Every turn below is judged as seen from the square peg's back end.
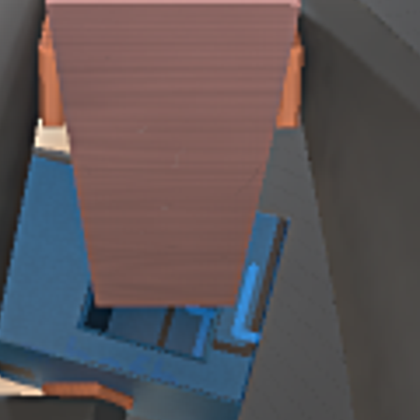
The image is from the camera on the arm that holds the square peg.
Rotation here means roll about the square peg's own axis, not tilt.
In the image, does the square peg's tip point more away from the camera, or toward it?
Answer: away
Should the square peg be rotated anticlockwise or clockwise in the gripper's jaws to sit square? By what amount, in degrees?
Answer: 0 deg
